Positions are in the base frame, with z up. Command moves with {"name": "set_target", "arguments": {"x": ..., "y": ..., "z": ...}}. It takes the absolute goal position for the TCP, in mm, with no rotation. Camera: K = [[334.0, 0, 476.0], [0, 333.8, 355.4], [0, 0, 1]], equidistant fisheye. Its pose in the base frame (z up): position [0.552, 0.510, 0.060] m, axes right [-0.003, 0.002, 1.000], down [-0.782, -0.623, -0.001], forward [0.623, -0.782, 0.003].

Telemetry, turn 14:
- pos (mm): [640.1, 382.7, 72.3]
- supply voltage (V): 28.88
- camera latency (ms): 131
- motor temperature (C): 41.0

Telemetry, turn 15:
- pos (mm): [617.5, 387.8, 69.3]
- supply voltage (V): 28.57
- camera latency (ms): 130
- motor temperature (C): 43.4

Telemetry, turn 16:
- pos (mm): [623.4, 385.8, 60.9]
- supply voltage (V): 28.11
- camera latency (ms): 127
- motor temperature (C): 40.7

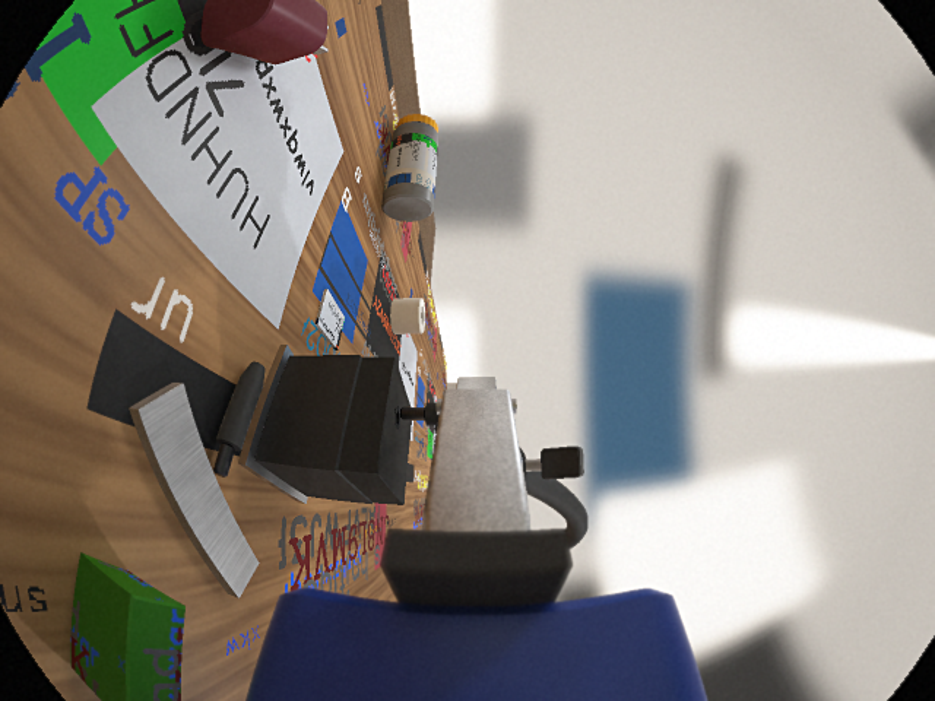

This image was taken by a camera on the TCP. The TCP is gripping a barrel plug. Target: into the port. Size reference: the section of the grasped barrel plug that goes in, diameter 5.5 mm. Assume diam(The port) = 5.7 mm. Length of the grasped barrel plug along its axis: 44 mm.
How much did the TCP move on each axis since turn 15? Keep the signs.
[5.9, -2.0, -8.4]
